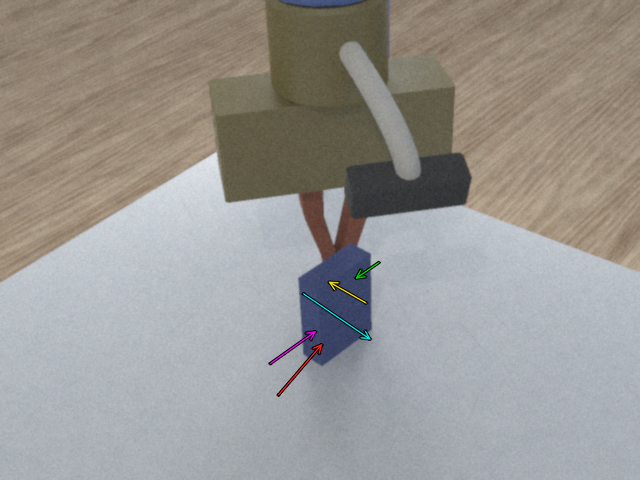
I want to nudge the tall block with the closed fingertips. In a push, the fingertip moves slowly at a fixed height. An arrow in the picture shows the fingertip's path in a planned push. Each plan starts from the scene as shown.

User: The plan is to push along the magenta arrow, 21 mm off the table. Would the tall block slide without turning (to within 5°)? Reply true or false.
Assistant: true

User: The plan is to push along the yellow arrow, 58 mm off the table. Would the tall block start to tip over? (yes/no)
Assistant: yes
